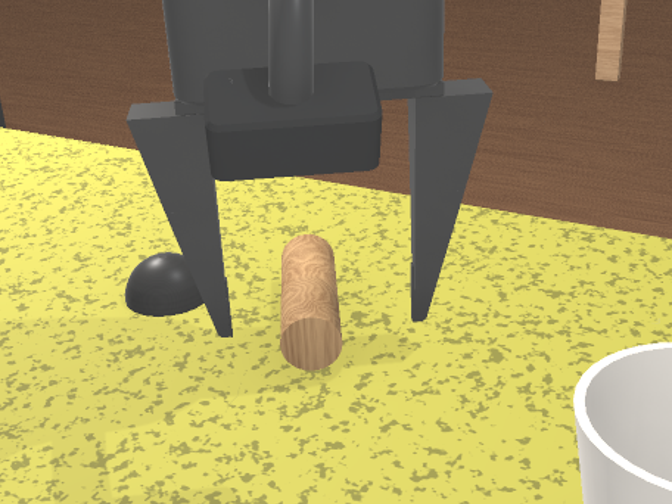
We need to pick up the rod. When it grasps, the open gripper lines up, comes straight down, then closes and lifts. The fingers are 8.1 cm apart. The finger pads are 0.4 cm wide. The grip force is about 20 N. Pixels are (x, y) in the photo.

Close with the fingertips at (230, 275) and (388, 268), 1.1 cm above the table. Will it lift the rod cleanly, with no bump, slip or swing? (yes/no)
yes
